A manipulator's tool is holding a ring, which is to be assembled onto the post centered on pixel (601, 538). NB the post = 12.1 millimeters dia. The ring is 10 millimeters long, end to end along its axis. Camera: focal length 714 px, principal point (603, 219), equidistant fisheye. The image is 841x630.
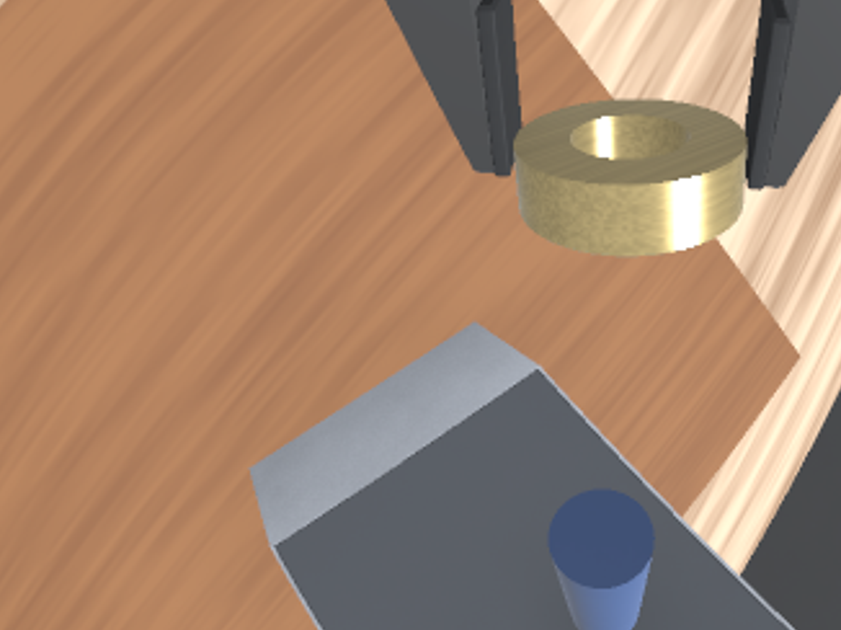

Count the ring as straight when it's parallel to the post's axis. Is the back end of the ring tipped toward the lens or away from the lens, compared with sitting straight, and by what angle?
Away from the lens, 21°

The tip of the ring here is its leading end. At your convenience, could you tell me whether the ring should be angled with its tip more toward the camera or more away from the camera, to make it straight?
Away

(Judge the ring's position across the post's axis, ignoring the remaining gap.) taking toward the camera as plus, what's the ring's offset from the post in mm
-44.3 mm

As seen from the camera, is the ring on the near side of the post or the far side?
far

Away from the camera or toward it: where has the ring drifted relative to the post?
Away from it

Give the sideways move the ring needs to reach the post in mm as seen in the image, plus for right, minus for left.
-3.1 mm

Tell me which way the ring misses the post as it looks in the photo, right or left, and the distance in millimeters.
Right, 3.1 millimeters
